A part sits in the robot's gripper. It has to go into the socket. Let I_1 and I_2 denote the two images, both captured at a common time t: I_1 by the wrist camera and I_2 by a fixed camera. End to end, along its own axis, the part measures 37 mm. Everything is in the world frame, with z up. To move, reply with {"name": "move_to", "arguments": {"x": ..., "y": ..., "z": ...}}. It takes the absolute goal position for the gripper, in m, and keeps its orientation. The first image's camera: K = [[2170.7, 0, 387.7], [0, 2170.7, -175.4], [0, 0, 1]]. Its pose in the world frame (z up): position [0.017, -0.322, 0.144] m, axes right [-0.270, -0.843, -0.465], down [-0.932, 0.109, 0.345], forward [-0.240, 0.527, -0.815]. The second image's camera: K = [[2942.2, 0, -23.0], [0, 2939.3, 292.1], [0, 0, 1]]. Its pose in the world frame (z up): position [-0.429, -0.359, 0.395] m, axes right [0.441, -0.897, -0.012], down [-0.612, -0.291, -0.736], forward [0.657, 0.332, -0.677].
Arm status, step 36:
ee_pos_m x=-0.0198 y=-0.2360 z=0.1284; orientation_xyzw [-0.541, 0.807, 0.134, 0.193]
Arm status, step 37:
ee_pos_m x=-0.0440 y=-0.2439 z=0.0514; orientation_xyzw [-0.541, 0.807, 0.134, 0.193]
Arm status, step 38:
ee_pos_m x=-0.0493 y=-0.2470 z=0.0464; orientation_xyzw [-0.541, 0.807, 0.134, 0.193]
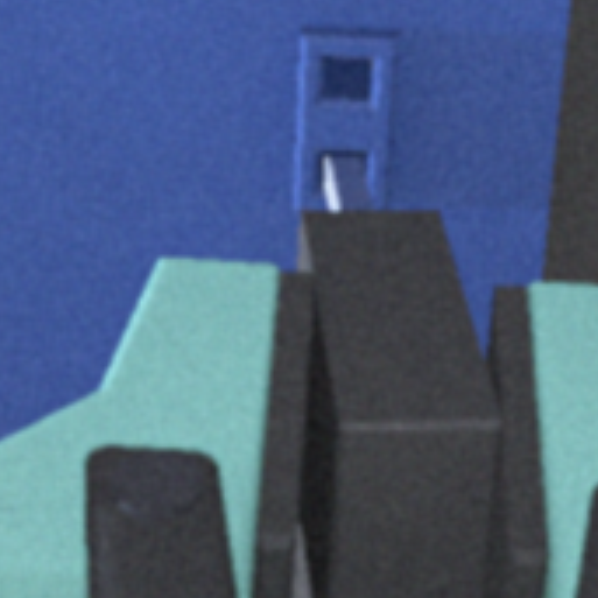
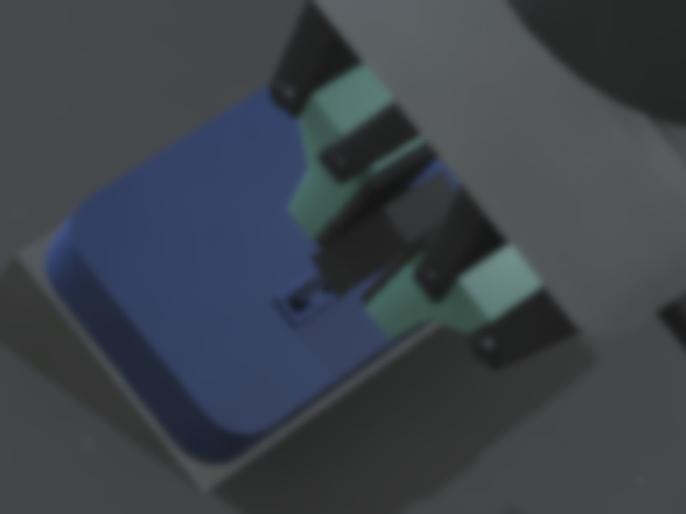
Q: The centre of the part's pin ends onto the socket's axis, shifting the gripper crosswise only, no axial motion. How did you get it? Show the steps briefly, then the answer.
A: Now at x=-0.0493 y=-0.2470 z=0.0464
Move by x=0.0033 y=-0.0013 z=0.0000
x: -0.0493 + 0.0033 = -0.0460
y: -0.2470 - 0.0013 = -0.2483
z: 0.0464 + 0.0000 = 0.0464
Answer: {"name": "move_to", "arguments": {"x": -0.0460, "y": -0.2483, "z": 0.0464}}
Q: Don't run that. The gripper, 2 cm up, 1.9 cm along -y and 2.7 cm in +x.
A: {"name": "move_to", "arguments": {"x": -0.0223, "y": -0.2660, "z": 0.0664}}
